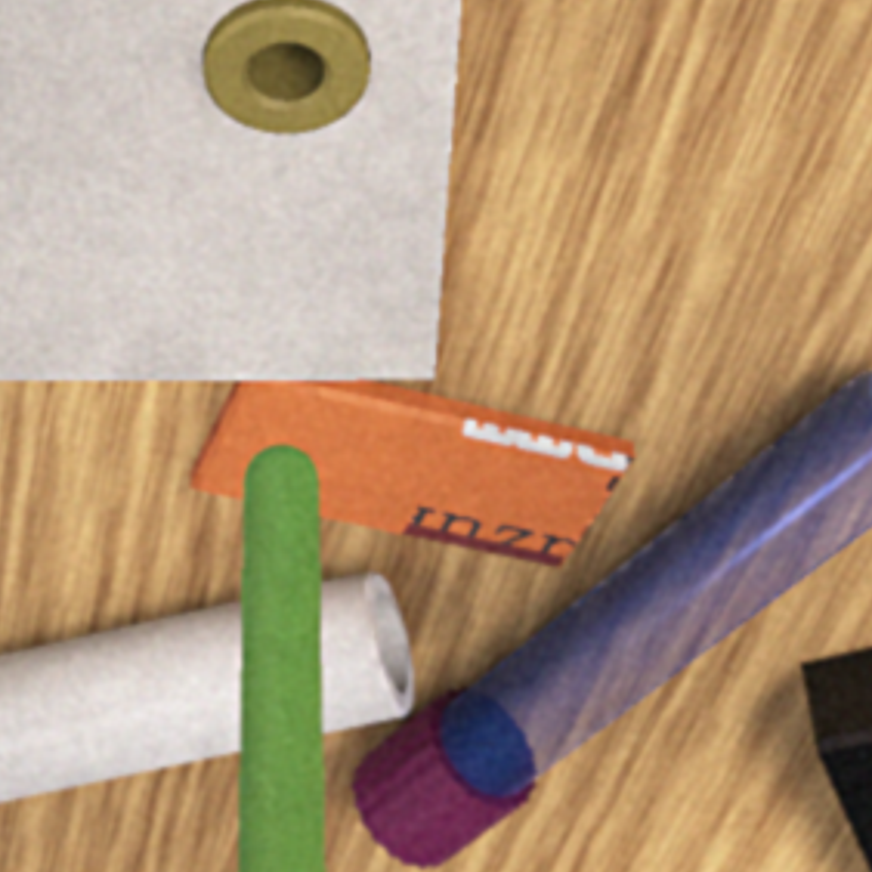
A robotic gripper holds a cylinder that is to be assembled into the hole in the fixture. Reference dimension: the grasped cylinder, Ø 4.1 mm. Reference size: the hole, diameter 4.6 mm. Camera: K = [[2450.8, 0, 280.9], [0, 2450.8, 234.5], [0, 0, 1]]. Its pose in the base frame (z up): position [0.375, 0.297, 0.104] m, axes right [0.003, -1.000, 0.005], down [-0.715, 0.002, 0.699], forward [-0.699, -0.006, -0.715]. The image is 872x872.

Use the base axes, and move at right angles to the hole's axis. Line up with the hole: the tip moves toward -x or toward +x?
+x

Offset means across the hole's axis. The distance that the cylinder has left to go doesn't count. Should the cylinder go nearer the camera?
Yes

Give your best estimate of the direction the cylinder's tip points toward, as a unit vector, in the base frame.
[-0.03, -0.01, -1.00]

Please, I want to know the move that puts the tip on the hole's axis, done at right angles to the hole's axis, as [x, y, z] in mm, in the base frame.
[8.0, -0.4, 0.0]

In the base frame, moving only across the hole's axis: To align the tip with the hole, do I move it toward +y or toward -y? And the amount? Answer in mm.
-y, 0.4 mm

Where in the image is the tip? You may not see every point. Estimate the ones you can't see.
[281, 454]

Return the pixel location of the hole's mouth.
[286, 76]

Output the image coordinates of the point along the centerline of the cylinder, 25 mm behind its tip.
[281, 849]

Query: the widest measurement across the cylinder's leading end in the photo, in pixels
34 px

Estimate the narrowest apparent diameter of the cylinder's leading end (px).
23 px

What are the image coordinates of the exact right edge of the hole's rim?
[325, 76]

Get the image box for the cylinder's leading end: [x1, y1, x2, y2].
[264, 442, 298, 465]

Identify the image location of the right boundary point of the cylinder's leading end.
[298, 454]

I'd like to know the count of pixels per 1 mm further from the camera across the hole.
13.0

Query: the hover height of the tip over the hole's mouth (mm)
22.2 mm

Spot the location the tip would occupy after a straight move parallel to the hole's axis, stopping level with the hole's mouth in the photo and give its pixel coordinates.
[279, 175]
